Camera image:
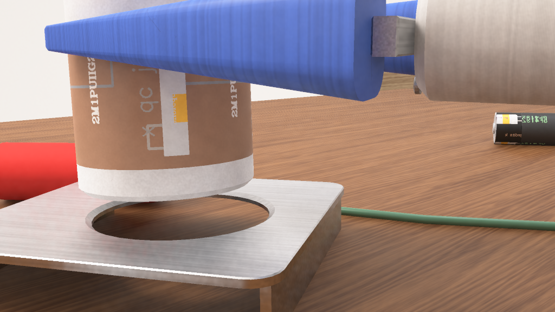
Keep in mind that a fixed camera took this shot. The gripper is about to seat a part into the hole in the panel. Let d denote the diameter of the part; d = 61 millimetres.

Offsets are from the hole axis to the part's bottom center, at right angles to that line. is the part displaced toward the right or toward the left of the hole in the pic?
toward the left

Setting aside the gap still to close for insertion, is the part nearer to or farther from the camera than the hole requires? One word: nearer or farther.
farther

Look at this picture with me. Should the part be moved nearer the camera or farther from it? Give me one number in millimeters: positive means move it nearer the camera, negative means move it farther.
+3.0 mm

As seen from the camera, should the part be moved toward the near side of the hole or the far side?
near

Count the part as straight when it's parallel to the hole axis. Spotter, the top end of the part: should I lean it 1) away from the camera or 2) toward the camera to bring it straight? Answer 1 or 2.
2
